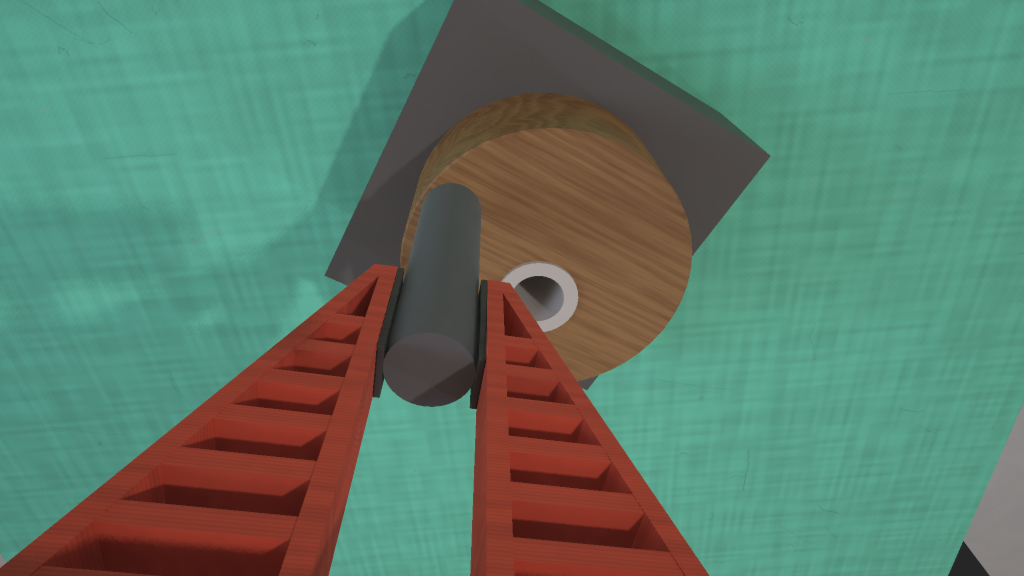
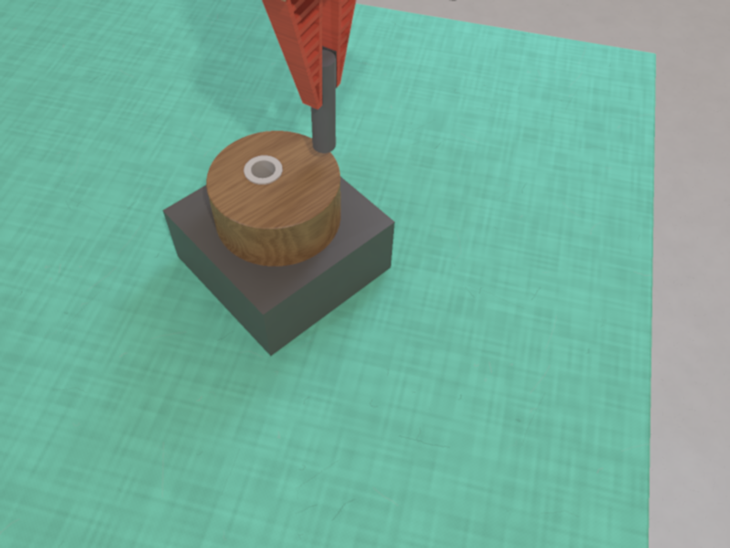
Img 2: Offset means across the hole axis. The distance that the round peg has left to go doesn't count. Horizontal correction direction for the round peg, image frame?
left
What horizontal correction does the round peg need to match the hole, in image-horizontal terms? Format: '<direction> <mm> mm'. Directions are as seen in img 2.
left 39 mm
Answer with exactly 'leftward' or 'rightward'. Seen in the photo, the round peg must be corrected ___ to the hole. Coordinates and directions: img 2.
leftward
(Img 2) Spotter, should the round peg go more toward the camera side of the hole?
Yes
